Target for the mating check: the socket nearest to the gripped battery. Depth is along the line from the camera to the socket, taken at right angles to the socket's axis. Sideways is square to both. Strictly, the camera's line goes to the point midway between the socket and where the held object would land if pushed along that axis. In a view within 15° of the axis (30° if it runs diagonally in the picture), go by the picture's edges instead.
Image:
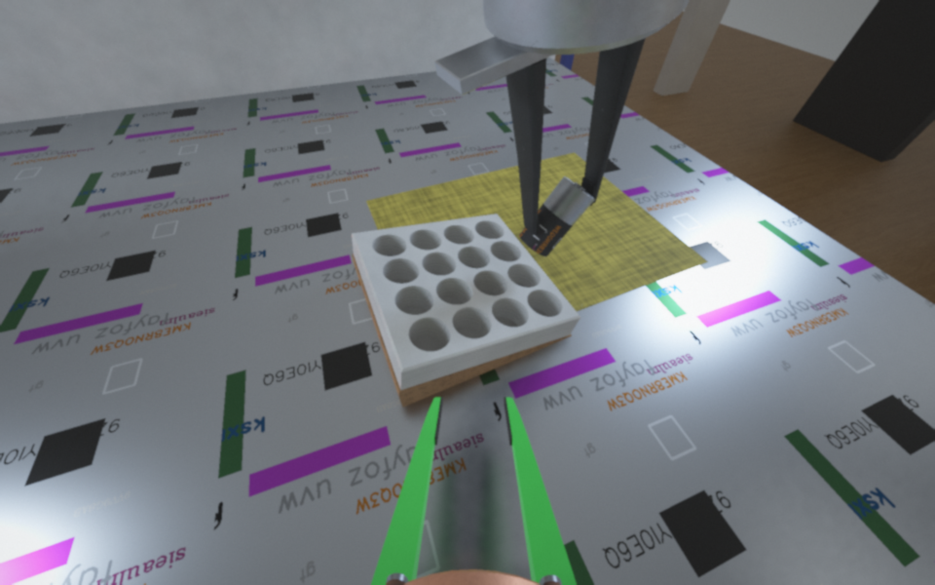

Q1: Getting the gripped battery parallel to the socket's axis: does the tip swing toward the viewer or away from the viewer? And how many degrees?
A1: Away, 21.6 deg

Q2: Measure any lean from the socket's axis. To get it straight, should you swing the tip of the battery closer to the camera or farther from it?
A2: farther

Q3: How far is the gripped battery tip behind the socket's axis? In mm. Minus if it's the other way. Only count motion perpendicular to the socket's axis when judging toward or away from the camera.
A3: 1.3

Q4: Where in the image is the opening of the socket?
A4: (524, 275)

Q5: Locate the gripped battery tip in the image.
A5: (533, 245)

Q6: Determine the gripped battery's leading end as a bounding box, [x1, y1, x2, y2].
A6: [518, 234, 547, 257]

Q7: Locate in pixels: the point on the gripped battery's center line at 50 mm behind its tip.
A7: (579, 187)

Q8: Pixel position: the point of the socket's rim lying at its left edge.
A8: (508, 269)

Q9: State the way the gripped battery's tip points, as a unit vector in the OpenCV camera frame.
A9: [-0.54, 0.72, 0.43]

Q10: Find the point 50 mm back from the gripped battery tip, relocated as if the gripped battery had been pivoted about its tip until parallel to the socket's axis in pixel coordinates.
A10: (556, 183)

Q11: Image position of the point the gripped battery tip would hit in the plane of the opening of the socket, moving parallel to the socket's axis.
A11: (522, 273)
